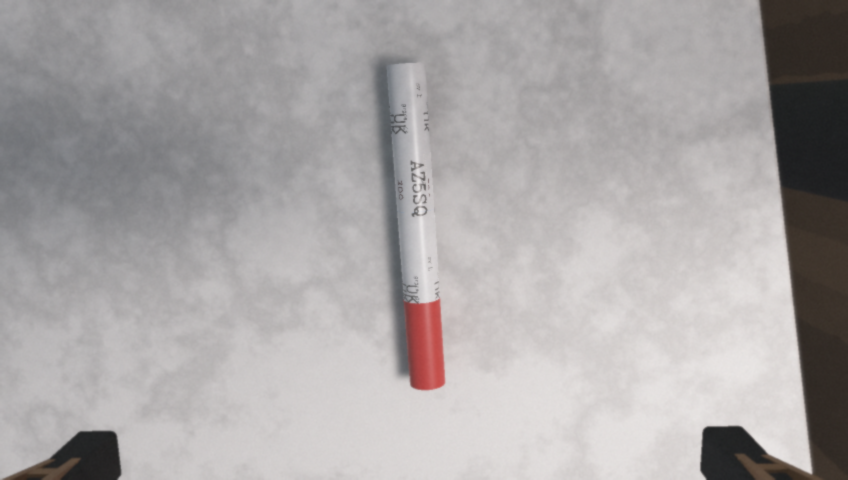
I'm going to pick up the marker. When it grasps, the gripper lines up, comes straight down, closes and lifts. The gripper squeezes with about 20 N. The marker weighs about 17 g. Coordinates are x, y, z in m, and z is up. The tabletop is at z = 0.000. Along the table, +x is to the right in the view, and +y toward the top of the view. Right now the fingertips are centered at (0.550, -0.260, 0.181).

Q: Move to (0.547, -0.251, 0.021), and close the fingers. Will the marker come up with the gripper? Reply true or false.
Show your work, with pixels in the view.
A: Open fingertips: (291, 235) and (543, 231)
Their height above the table: 0.021 m
Way in: clear.
Between the pads: nothing. They close 0.005 m short of it.
Answer: false
